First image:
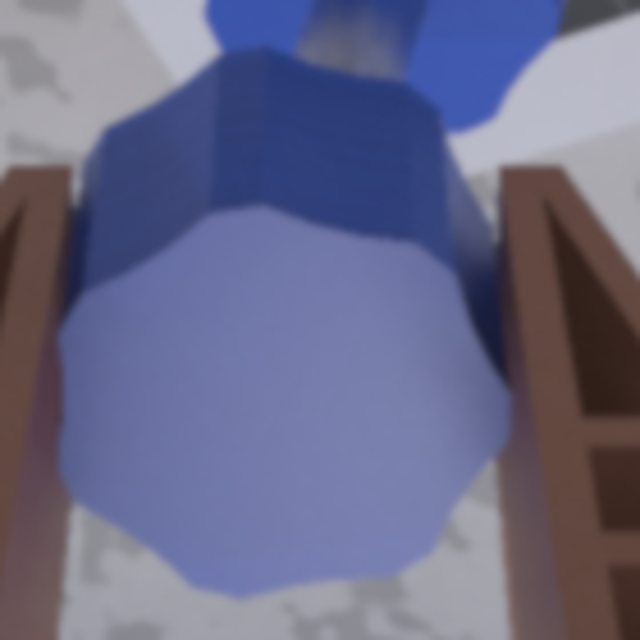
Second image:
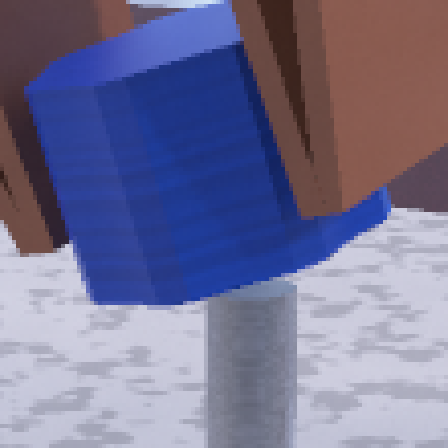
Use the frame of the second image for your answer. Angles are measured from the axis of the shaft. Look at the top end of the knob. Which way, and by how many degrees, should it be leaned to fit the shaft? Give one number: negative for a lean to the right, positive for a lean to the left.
-15°
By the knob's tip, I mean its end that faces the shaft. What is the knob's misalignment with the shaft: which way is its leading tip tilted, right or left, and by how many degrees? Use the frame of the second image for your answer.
Right, 15 degrees
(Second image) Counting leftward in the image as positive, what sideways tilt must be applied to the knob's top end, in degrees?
-15°
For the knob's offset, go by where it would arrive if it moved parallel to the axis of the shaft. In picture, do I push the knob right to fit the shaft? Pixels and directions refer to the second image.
Yes
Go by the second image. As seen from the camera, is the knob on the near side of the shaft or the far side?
near
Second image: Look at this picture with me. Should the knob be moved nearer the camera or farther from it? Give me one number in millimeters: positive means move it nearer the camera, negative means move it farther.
-1.8 mm
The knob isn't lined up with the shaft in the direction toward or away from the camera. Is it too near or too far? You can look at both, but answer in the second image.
Too near
